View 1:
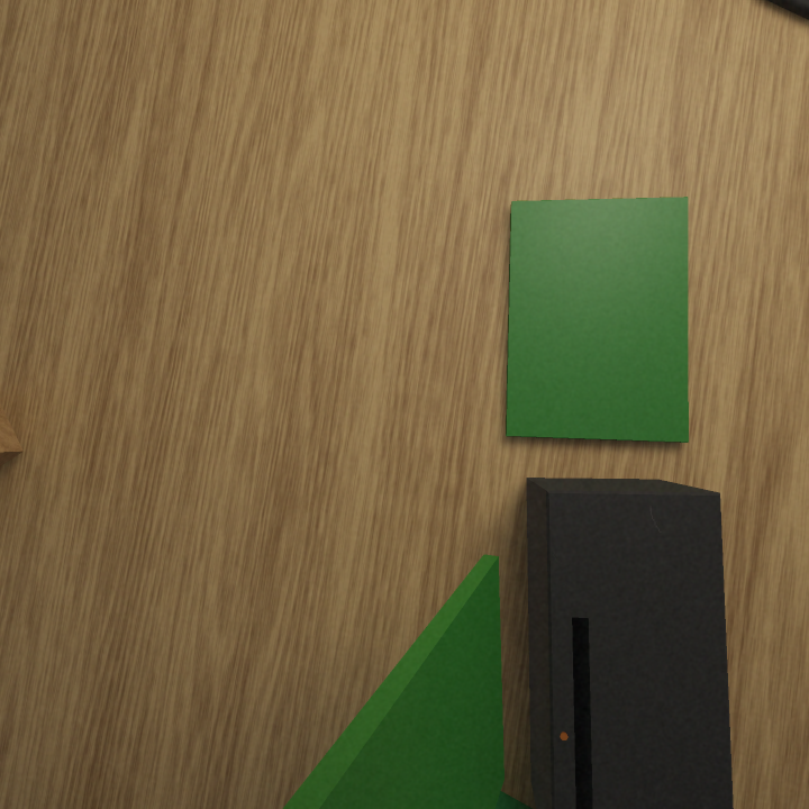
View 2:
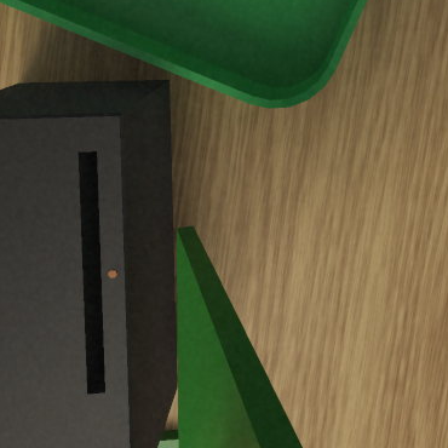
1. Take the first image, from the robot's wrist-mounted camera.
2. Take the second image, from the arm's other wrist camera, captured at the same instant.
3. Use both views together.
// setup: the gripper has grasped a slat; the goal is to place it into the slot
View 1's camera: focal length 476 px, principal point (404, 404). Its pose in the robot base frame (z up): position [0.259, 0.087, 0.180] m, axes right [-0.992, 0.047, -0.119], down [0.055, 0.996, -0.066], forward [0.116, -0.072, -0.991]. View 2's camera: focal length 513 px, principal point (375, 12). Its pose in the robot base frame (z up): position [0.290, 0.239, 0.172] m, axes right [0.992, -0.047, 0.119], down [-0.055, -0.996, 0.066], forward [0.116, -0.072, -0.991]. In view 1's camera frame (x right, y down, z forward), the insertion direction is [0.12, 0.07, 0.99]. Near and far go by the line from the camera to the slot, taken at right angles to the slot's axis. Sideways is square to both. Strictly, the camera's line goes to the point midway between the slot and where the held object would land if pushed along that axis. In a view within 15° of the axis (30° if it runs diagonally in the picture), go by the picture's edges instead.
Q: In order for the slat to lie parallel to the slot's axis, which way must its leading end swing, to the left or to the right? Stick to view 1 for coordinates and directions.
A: Left
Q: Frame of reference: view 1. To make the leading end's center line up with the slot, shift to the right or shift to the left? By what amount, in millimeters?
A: Right, 17 mm
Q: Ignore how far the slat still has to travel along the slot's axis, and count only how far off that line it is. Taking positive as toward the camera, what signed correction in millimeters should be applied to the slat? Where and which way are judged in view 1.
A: -25 mm
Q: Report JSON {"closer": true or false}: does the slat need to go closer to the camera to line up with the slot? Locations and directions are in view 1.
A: {"closer": false}
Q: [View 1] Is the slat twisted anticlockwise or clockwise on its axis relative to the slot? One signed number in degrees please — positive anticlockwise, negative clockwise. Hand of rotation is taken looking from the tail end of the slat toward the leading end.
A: 0
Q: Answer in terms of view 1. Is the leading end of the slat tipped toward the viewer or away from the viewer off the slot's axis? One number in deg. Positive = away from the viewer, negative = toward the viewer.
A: -4
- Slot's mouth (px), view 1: (582, 737)
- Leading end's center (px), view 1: (494, 668)
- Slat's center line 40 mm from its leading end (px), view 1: (435, 792)
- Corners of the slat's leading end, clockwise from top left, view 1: (484, 553), (498, 556), (504, 778), (490, 773)
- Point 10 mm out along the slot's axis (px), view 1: (593, 762)
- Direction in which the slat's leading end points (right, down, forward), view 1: [0.45, -0.10, 0.89]
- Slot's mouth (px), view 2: (92, 274)
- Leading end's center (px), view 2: (186, 356)
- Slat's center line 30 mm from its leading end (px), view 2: (204, 434)
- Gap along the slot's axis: 6 mm
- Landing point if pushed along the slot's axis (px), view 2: (191, 340)
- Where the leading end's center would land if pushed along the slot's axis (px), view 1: (493, 658)
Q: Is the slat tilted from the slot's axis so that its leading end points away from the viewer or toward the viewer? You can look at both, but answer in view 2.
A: Away
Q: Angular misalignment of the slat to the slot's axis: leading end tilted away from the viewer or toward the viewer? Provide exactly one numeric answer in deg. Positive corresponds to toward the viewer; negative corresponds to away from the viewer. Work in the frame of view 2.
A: -18
